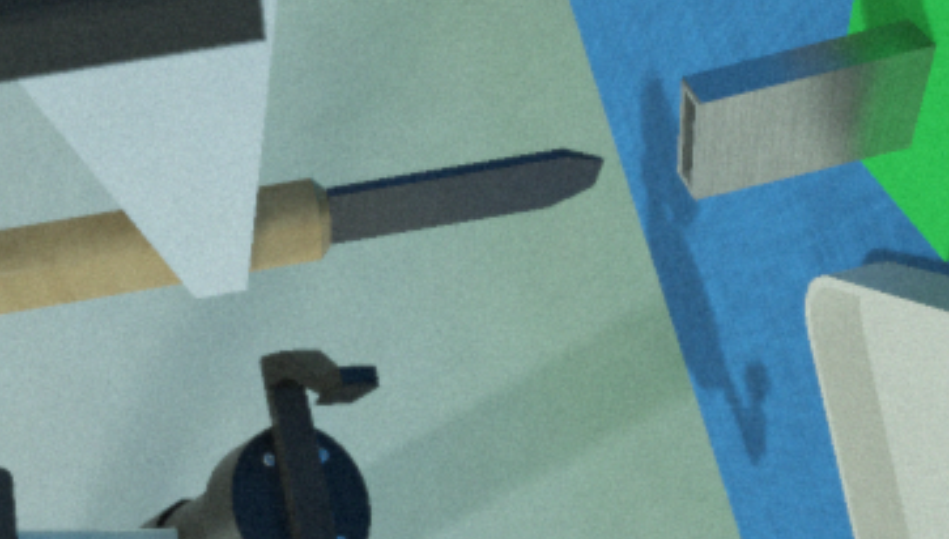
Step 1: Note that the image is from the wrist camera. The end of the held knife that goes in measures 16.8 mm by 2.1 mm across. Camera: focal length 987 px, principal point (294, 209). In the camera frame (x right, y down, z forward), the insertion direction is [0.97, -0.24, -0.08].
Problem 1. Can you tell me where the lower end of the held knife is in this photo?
(598, 171)
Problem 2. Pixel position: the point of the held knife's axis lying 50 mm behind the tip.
(329, 217)
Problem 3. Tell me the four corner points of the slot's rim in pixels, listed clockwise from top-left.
(684, 90), (694, 106), (690, 187), (680, 171)
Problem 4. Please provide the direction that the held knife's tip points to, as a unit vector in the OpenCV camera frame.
[0.98, -0.17, 0.05]
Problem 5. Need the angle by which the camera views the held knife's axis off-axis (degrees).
69.7°
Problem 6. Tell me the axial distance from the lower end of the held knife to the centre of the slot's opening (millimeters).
16.3 mm
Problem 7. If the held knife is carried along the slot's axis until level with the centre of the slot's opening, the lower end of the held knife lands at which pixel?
(687, 149)
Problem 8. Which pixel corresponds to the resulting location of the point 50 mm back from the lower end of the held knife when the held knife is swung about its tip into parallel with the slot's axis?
(333, 237)
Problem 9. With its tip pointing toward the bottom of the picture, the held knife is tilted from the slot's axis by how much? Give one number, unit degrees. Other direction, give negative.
4.2
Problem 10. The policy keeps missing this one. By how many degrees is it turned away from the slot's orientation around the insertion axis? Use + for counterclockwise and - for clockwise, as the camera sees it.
-16.0°
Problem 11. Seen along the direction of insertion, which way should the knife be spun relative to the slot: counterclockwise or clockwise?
It should be spun counterclockwise.
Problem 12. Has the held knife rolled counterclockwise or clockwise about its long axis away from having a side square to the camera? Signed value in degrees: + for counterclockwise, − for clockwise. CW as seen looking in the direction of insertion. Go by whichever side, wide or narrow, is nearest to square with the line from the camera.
30.8
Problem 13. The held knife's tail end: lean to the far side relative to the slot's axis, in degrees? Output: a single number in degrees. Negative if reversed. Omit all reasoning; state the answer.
-7.7
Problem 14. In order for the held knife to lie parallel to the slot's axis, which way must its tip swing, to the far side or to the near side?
near side
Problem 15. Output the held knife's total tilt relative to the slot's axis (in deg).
8.8°
